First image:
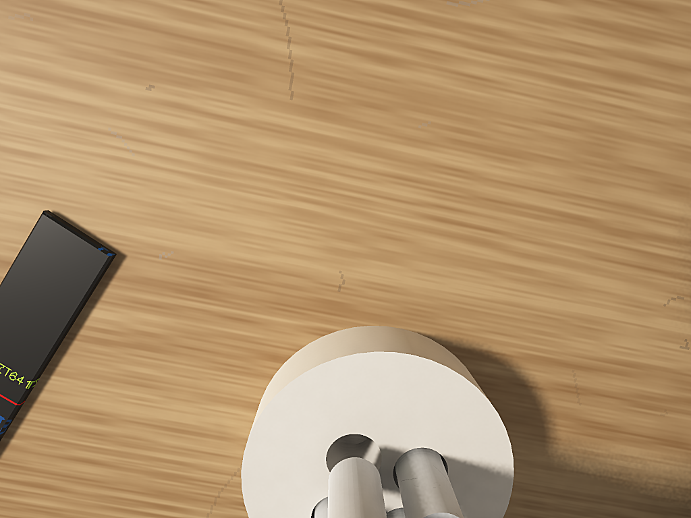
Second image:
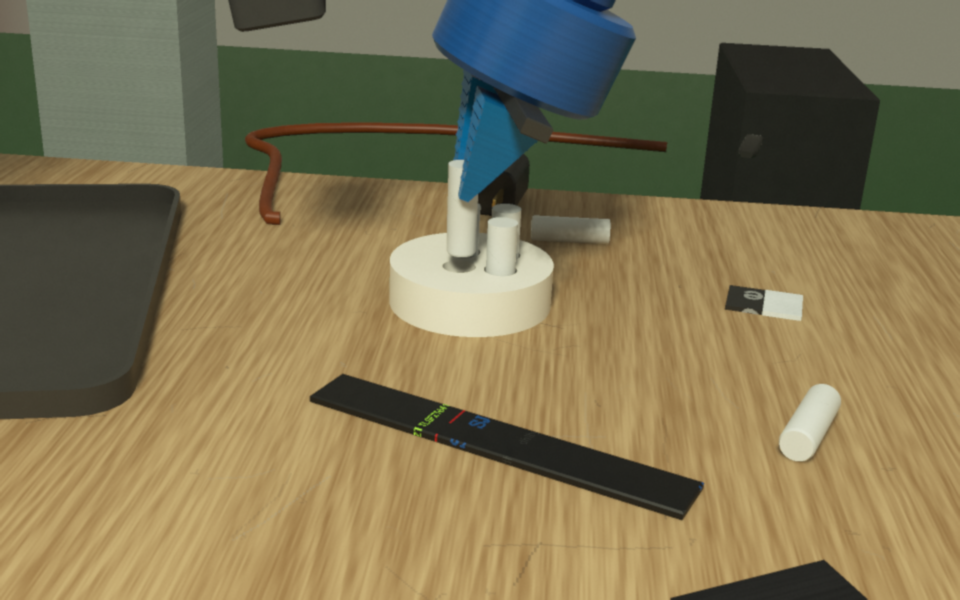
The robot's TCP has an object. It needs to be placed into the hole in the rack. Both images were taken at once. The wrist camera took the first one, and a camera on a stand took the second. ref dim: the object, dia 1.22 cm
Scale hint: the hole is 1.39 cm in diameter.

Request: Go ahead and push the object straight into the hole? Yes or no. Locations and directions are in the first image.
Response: Yes. It's lined up and straight, so push it straight in.
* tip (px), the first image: [354, 478]
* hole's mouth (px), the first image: [353, 459]
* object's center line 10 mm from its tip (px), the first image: [356, 509]
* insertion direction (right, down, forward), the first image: [-0.02, -0.18, 0.98]
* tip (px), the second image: [461, 252]
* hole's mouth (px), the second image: [459, 266]
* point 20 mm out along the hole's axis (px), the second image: [460, 220]
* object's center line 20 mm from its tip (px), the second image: [462, 206]
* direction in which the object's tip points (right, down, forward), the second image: [-0.04, 0.92, 0.40]
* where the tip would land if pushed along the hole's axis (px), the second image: [460, 266]
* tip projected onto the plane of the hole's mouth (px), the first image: [353, 461]
